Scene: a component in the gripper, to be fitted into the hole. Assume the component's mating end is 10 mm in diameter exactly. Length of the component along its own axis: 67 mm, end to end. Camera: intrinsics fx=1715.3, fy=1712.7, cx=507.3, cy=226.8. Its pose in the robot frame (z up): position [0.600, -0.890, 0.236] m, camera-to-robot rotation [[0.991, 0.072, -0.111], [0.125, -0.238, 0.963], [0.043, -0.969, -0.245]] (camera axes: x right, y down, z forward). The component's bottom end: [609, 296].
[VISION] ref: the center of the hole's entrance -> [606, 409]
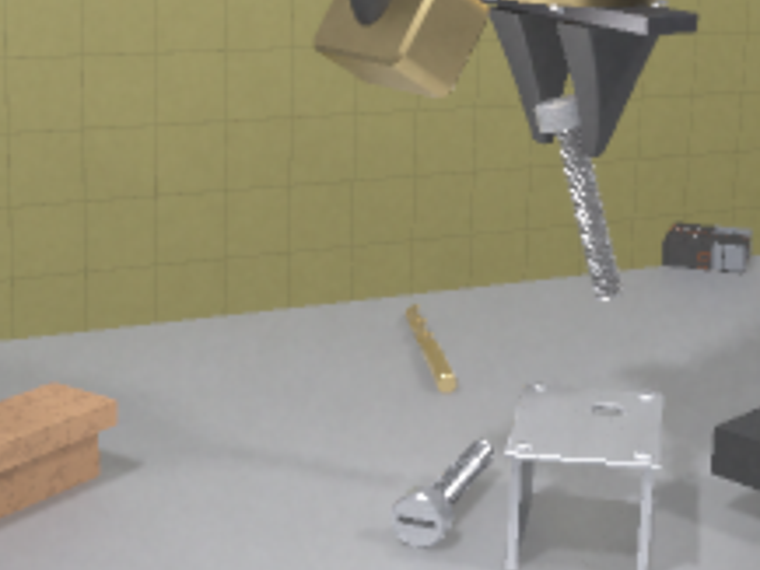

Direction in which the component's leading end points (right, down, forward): [0.23, 0.96, 0.17]
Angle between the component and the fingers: 17°
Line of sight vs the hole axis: 70°
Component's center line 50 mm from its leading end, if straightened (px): [618, 147]
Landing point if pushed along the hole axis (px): [602, 408]
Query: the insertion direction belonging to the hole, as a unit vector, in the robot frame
[0.00, 0.00, -1.00]
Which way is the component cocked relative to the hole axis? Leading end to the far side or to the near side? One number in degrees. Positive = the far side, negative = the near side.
-3
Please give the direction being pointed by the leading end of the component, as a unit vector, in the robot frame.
[0.28, -0.03, -0.96]
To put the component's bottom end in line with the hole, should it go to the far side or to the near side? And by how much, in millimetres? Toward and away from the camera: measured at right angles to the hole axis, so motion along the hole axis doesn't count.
Hard to tell from this view: probably between 11.0 mm to the near side and 3.0 mm to the far side. I'd look again from closer, or from another side.
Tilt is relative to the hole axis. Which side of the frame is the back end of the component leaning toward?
Left
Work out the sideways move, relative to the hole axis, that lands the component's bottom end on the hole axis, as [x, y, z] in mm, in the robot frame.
[1.4, -0.3, 0.0]
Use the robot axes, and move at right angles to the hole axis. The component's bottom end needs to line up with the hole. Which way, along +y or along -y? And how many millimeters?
Unclear from this view: somewhere between 3.0 mm -y and 12.0 mm +y. A closer look or another angle would help.
